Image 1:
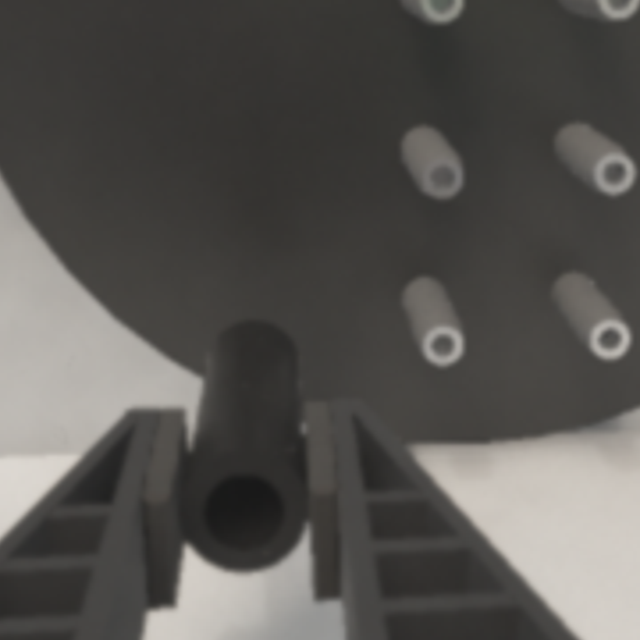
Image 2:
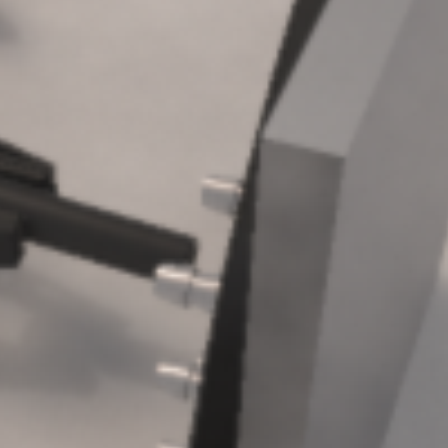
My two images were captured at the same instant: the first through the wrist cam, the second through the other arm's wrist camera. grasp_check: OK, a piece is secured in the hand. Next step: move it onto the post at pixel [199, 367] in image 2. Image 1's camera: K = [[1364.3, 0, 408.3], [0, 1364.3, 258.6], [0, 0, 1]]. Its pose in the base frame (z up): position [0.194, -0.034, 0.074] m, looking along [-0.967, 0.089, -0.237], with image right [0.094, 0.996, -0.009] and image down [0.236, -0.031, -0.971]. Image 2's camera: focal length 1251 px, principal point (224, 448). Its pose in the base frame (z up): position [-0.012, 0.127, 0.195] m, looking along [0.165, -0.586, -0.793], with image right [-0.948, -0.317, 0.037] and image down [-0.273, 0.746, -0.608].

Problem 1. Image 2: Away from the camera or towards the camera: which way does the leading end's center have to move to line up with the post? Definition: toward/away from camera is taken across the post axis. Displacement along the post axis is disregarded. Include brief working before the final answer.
Image 2: leading end at (190, 264), post at (199, 367)
Image 1: leading end at (253, 364), post at (443, 345)
Let g be the gap along the axis, d the offset away from image 2's camera, and s the offset downward in image 2
s ≈ -18.2 mm
In image 2 it looks 7.0 mm out along the axis: 0.98 g - 0.2 d - 0.01 s = 7.0
In image 1 it looks -21.0 mm across the axis (right is positive): -0.89 d + 0.46 s = -21.0
Solving: g = 9.9 mm, d = 14.2 mm
Answer: towards

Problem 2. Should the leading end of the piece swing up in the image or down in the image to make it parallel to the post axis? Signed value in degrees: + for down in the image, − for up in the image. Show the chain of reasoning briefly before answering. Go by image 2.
Leading end at (190, 264)
30 mm back along its center line: (46, 219)
If it were straight, that would be at (46, 226)
The difference has a component of 5.6 px up in the image
At about 5.14 px/mm, that's 5.6 / 5.14 = 1.1 mm
Its rear end leans asin(1.1 / 30) = 2° that way, so its leading end points down in the image
Answer: -2

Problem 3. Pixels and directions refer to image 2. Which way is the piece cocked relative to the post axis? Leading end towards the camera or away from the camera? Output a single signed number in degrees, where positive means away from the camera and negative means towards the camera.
+2

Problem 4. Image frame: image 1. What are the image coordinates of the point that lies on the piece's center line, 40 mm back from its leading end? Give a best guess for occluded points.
(245, 484)

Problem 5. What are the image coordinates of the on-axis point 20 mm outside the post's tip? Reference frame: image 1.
(465, 400)

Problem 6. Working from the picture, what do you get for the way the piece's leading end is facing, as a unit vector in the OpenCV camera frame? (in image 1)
[-0.09, -0.18, 0.98]

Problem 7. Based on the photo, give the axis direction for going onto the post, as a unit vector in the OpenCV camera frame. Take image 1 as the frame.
[-0.09, -0.24, 0.97]

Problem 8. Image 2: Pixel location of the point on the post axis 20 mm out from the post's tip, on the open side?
(97, 339)

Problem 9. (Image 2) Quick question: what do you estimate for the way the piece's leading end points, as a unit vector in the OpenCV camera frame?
[0.94, 0.31, -0.12]

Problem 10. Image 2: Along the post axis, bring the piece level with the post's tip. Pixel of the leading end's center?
(239, 276)

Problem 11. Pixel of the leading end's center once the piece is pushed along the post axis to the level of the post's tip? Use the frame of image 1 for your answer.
(254, 339)
